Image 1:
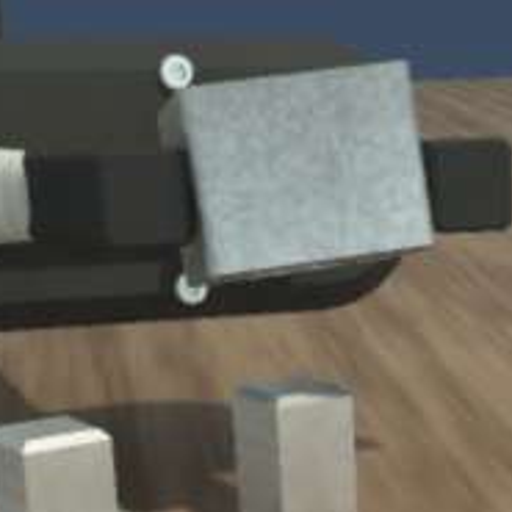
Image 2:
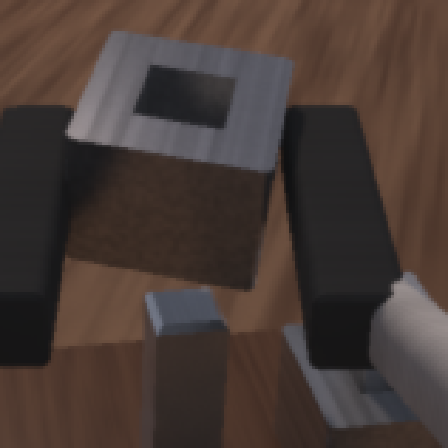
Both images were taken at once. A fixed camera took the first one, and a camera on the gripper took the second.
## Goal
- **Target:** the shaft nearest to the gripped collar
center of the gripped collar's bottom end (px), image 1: (306, 268)
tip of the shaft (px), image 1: (291, 386)
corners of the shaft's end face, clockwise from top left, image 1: (242, 385), (302, 375), (339, 386), (279, 397)
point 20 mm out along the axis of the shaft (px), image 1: (280, 191)
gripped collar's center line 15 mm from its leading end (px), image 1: (282, 118)
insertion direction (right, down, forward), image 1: [0.02, 0.93, 0.35]
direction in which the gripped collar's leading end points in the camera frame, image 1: [0.15, 0.97, 0.19]
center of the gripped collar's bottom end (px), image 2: (174, 214)
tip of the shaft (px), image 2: (185, 305)
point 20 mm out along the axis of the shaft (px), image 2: (192, 164)
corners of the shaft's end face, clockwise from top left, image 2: (151, 292), (208, 288), (221, 320), (162, 324)
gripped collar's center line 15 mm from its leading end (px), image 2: (183, 116)
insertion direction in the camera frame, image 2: [-0.02, 0.91, 0.42]
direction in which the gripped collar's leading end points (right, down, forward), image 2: [-0.05, 0.80, 0.60]
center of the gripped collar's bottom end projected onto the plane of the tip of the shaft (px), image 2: (171, 298)
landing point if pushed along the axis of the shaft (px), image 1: (312, 386)
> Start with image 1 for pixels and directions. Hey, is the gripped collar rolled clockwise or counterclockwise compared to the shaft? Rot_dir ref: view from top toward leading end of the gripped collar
clockwise
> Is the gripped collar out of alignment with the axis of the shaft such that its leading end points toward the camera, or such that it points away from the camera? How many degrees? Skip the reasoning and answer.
toward, 11 degrees
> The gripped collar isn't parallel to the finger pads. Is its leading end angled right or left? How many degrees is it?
right, 4 degrees
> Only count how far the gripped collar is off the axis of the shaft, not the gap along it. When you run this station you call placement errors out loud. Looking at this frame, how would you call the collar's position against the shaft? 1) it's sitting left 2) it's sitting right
2
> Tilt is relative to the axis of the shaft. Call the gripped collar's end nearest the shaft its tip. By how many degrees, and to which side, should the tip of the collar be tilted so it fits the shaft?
6° to the left
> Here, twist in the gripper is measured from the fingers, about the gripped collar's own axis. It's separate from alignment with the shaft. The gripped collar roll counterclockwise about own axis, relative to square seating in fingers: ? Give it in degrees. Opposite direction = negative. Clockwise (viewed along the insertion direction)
-10
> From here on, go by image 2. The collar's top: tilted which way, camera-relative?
Toward the camera.
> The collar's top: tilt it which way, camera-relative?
Away from the camera.
